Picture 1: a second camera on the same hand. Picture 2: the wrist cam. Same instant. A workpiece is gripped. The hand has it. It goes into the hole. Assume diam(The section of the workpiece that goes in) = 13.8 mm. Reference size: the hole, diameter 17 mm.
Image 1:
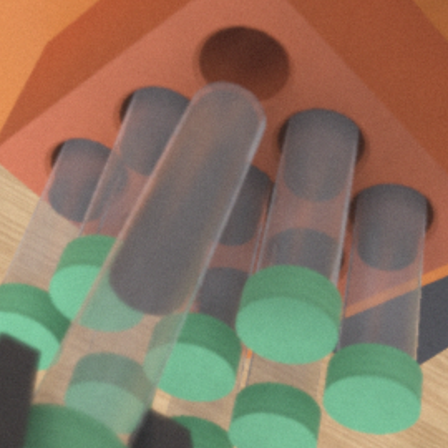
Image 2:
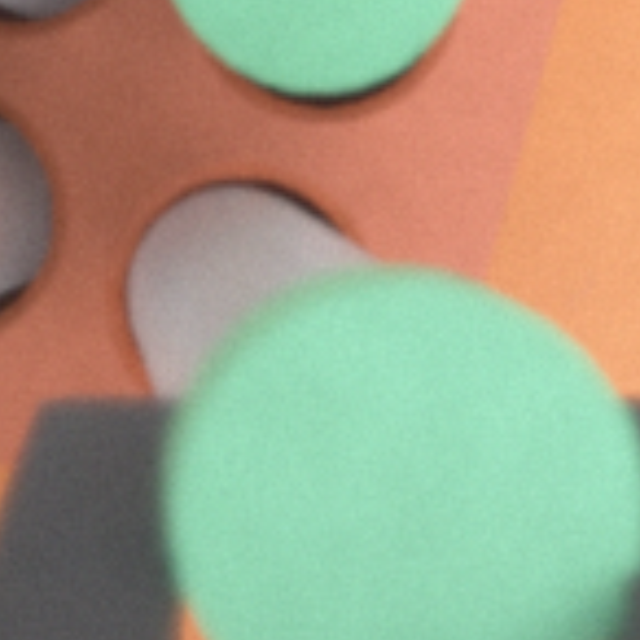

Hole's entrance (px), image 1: (243, 69)
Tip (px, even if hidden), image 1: (228, 113)
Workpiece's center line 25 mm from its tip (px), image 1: (188, 197)
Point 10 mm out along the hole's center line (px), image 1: (233, 102)
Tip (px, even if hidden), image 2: (232, 293)
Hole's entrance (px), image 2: (240, 297)
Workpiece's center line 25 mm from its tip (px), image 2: (265, 334)
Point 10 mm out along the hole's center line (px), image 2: (235, 306)
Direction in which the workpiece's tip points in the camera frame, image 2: [-0.11, -0.16, 0.98]
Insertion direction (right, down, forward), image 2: [0.00, -0.12, 0.99]
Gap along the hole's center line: 12.2 mm
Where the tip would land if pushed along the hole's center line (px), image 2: (240, 283)
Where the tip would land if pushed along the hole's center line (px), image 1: (240, 73)
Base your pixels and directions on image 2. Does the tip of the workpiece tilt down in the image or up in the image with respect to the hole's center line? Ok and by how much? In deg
2 degrees up
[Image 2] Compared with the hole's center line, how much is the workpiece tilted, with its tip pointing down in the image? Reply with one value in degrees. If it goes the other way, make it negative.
-2
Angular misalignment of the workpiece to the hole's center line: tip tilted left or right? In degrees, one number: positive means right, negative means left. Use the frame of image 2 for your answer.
-7
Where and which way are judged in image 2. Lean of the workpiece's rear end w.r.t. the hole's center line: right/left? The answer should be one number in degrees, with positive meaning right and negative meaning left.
7
